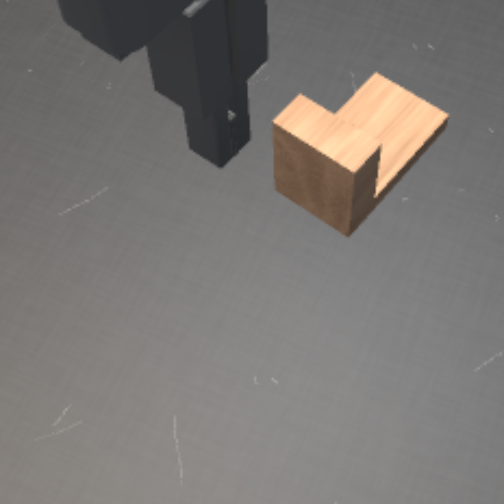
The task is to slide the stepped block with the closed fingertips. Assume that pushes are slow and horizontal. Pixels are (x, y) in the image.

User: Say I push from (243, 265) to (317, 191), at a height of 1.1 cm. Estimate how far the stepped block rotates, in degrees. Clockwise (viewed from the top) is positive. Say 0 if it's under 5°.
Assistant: 0
